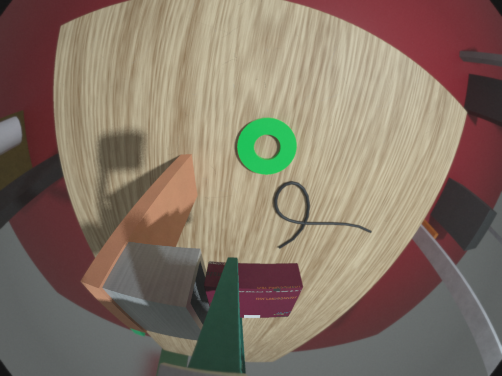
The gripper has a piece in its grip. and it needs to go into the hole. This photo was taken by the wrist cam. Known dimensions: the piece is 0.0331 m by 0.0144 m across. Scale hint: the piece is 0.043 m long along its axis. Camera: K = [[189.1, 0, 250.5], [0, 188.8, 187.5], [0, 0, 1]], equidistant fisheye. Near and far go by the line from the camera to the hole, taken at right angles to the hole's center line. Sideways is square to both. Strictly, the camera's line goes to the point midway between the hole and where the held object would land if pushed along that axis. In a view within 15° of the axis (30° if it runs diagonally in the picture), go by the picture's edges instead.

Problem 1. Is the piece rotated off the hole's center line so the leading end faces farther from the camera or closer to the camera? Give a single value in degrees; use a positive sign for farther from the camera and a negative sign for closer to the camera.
-2
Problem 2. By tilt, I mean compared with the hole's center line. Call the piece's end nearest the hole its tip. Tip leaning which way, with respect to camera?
Toward the camera.
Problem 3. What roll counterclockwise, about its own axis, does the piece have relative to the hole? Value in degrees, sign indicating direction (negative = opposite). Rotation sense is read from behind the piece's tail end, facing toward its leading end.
-1
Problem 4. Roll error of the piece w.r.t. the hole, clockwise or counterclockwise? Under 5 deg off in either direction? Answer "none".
none
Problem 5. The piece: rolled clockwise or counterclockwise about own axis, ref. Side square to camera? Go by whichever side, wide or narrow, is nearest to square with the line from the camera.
clockwise
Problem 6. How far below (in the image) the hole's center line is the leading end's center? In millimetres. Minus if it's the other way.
-6.0
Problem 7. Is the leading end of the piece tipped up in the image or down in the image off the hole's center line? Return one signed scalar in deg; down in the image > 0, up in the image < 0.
-1
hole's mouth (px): (204, 302)
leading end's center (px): (209, 291)
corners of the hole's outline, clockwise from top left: (200, 260), (213, 301), (208, 334), (190, 303)
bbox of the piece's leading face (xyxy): [203, 262, 214, 314]
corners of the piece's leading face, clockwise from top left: (208, 262), (214, 295), (211, 314), (203, 285)
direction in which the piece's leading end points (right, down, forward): [-1.00, -0.04, -0.03]
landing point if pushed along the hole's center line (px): (206, 290)
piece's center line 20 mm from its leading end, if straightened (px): (249, 292)
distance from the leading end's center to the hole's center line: 7.0 mm
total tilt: 3 deg
